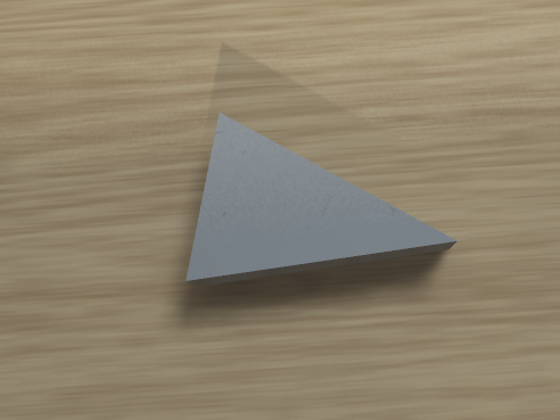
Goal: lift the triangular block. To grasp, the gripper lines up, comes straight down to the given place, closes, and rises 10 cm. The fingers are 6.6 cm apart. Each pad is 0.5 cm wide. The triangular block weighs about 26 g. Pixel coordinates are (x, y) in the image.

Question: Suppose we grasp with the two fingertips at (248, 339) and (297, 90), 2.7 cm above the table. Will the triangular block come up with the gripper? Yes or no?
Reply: No
